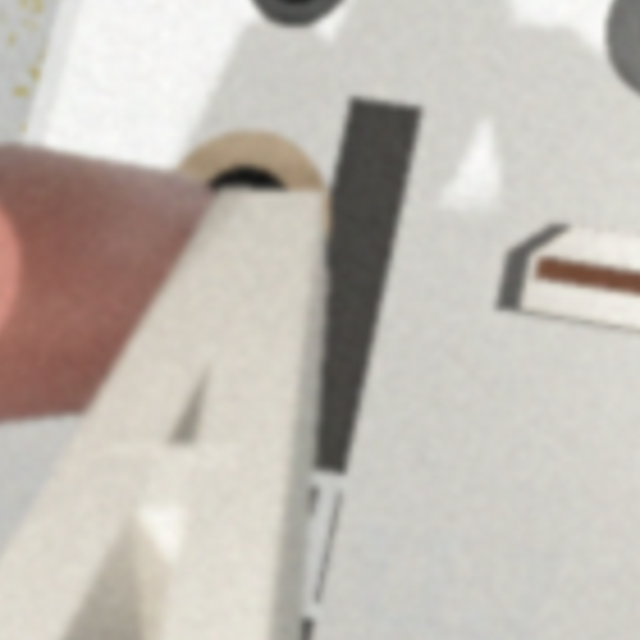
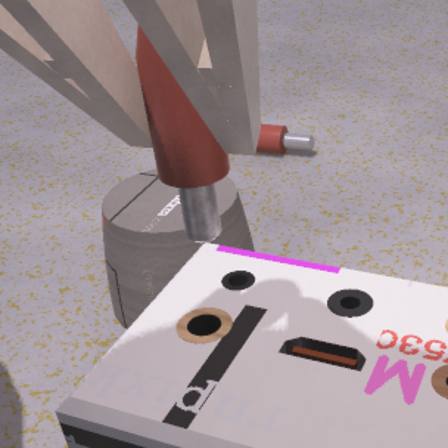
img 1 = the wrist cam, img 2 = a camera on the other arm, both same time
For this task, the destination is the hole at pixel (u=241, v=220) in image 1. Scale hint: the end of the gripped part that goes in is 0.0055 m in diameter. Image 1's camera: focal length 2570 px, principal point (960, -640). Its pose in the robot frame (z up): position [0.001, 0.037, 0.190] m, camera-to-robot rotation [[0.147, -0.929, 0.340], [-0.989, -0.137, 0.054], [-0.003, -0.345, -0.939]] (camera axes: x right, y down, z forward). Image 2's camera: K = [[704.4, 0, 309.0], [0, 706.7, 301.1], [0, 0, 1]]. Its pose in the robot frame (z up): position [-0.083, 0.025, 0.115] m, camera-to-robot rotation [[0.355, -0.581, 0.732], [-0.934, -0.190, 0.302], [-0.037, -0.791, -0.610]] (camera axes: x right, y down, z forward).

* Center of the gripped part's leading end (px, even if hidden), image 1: (203, 287)
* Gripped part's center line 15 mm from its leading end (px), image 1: (103, 284)
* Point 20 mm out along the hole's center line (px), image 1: (134, 208)
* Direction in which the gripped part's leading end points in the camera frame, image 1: [0.01, 0.35, 0.94]
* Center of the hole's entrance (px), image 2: (204, 325)
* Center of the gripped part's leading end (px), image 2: (204, 236)
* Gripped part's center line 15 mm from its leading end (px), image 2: (190, 145)
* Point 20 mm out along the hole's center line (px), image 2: (188, 228)
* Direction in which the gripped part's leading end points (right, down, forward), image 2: [0.04, 0.79, 0.61]
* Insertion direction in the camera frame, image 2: [0.04, 0.79, 0.61]
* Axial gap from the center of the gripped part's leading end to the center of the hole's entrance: 21 mm
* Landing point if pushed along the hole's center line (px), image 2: (220, 341)
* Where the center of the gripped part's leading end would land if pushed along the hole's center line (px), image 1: (308, 289)
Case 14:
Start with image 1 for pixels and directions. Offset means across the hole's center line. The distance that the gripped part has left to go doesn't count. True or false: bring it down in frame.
False
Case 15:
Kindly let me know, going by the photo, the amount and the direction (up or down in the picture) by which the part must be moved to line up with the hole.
Up, 4 mm
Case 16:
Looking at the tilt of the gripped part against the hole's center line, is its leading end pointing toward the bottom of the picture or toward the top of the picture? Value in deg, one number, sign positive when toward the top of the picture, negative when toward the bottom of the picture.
-0.1
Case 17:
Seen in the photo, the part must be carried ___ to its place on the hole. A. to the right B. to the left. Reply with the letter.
B
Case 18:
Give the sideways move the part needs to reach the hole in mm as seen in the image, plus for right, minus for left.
-4 mm
